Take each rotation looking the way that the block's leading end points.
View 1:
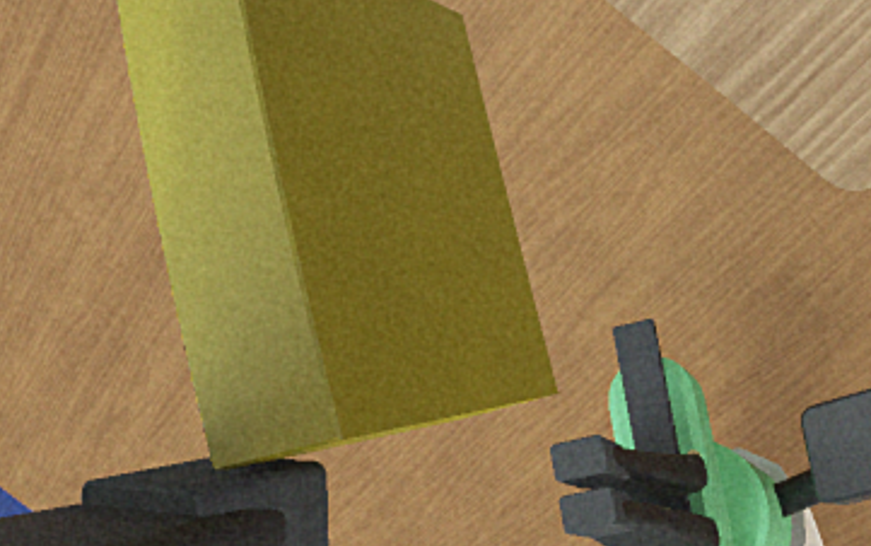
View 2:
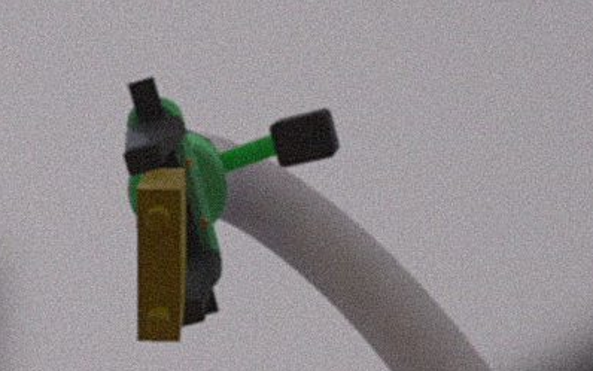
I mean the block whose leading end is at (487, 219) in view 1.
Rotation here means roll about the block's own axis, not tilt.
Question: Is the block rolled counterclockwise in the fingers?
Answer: Yes
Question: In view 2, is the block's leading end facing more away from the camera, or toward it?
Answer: Toward
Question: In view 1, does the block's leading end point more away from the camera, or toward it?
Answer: Away
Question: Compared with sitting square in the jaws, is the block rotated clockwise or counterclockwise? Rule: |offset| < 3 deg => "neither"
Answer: Counterclockwise
